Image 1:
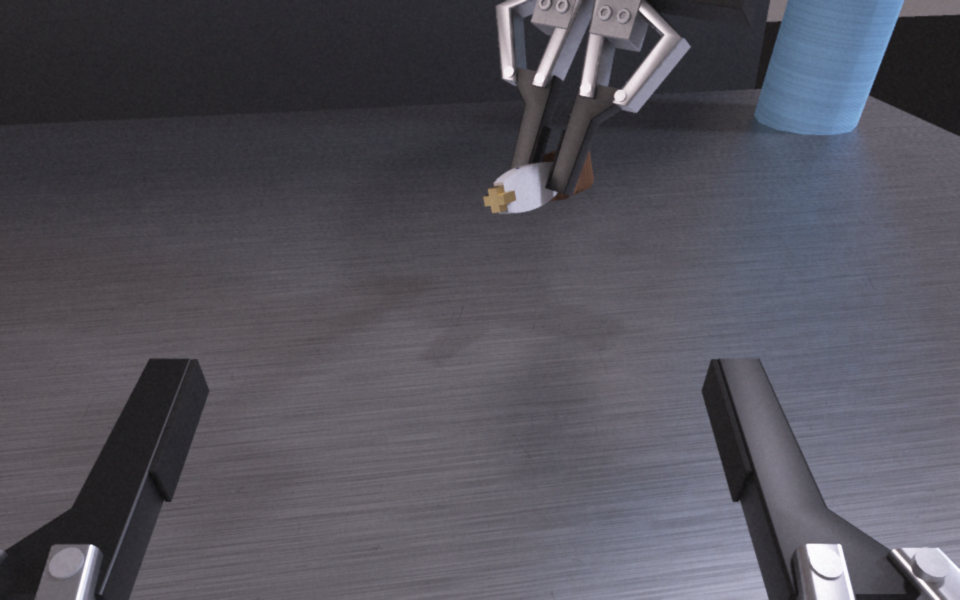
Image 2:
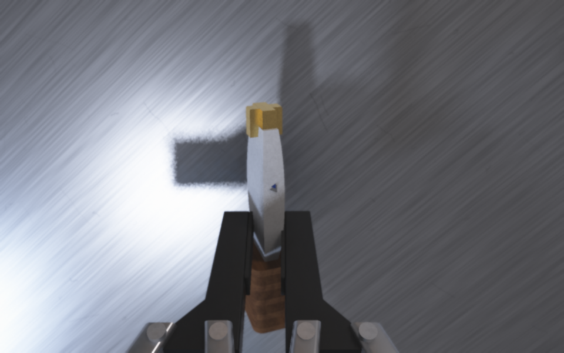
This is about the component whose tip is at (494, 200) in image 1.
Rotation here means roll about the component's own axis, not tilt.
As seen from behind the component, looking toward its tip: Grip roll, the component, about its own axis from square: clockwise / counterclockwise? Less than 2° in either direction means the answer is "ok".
Clockwise

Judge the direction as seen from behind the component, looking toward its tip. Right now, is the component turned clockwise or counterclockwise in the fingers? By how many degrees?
Clockwise, 19.9°

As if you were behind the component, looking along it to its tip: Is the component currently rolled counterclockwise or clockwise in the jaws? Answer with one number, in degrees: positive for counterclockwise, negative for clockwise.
-19.9

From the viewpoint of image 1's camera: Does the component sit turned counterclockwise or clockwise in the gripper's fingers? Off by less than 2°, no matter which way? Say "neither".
Counterclockwise
